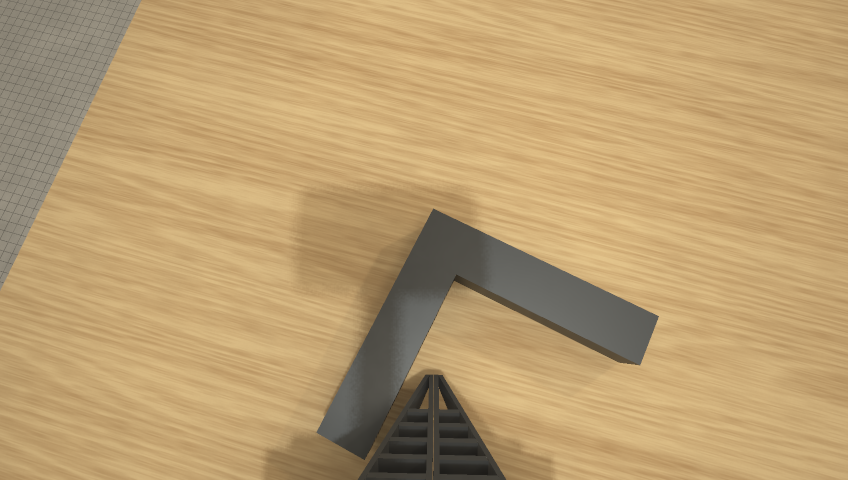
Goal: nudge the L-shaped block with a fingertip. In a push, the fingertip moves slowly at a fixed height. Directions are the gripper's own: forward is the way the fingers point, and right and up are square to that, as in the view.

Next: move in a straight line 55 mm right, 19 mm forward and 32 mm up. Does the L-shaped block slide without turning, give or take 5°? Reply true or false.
false

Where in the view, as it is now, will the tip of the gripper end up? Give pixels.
[561, 291]

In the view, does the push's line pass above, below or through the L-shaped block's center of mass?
Below it

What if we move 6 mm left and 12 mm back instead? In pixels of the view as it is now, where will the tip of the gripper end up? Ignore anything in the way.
[418, 397]
